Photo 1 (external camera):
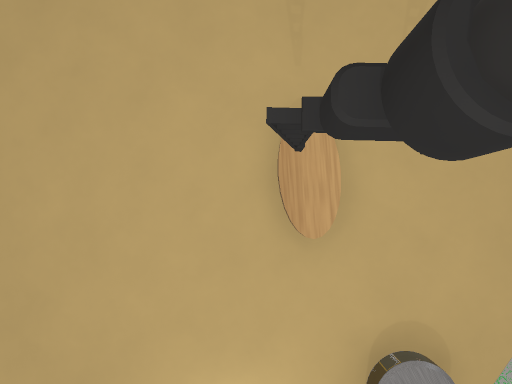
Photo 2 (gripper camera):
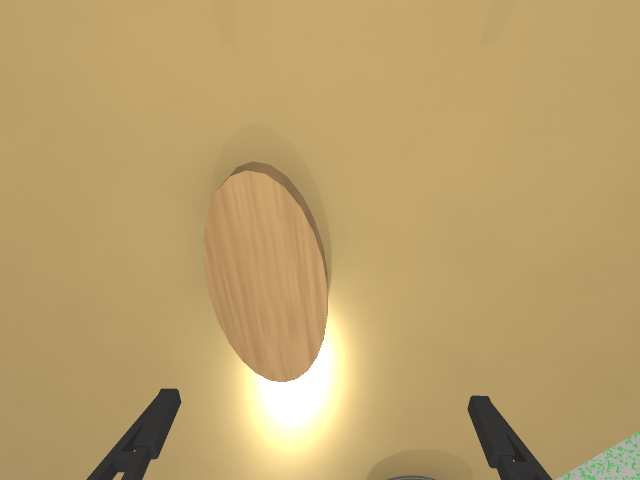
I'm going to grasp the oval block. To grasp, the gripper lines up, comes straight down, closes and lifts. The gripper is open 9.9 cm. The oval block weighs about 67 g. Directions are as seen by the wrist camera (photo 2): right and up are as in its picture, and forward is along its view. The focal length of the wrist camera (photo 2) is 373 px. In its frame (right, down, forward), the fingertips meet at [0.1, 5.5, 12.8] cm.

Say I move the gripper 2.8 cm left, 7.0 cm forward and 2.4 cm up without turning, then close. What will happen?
The fingers miss it, and close on air.
